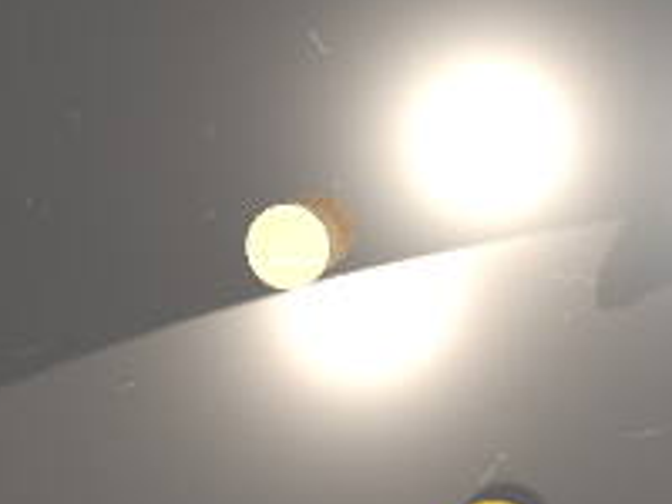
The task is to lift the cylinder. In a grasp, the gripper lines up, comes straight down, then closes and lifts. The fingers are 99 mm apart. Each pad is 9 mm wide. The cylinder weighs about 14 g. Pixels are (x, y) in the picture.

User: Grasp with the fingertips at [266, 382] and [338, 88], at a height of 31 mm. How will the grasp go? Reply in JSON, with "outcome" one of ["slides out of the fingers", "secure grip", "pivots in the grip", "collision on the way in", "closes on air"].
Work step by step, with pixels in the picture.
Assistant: Way in: clear.
The fingers overlap it by 9 mm from their tips.
Width at the pads: 26 mm
Once gripped, the pads press on it head-on.
Weight: about 14 g
Center of mass: [303, 238], 1 mm horizontally from the middle of where it's gripped
The pads can hold that.
Answer: {"outcome": "secure grip"}
